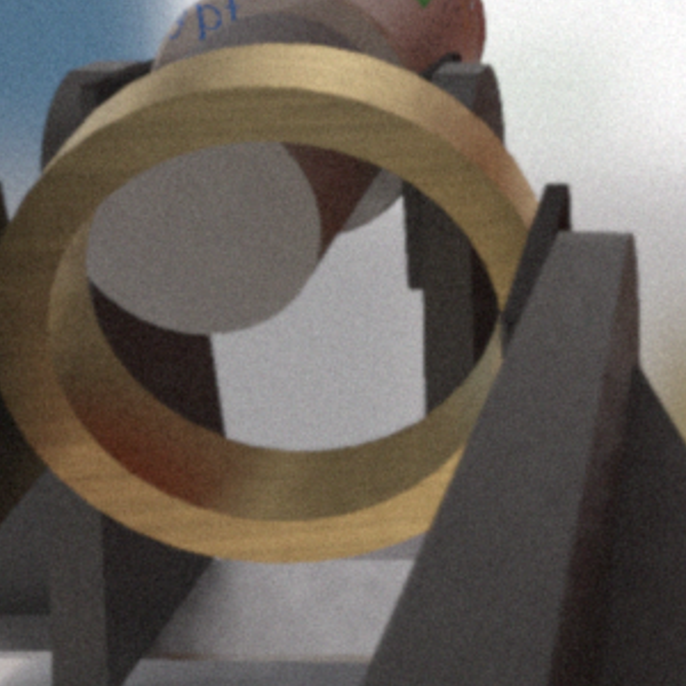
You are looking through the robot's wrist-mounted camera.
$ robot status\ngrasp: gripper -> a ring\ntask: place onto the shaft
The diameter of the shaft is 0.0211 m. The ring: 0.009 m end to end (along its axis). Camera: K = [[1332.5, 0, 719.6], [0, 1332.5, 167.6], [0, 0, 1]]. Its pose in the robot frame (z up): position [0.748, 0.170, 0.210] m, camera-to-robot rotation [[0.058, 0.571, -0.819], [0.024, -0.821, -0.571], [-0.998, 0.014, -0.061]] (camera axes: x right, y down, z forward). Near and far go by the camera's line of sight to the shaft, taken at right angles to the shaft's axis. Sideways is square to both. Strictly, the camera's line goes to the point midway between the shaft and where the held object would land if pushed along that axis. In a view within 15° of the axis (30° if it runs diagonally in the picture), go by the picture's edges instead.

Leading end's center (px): (300, 282)
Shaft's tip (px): (190, 219)
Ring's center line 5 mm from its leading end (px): (290, 316)
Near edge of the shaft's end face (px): (261, 127)
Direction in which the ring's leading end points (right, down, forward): [-0.15, -0.39, 0.91]
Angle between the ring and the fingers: 9°
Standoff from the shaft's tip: 12.5 mm
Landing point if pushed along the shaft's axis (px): (346, 213)
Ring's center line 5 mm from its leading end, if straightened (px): (278, 314)
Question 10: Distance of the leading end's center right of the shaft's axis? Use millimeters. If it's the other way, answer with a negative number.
9.3
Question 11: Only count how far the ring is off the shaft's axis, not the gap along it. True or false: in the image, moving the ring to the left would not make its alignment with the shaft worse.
True
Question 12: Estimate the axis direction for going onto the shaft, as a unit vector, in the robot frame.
[-0.97, -0.23, -0.07]
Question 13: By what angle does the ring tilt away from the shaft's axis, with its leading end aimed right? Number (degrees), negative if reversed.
-8
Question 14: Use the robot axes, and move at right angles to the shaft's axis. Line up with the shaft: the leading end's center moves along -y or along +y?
-y
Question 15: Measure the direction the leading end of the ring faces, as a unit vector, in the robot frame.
[-0.98, -0.20, 0.09]
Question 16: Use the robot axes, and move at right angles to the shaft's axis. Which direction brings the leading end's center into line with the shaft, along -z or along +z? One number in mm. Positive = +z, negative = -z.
12.8
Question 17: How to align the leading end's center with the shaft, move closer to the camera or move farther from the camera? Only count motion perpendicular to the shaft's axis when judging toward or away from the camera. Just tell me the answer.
Farther
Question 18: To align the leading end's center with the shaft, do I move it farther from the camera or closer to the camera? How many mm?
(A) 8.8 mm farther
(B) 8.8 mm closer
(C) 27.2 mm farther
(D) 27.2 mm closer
A
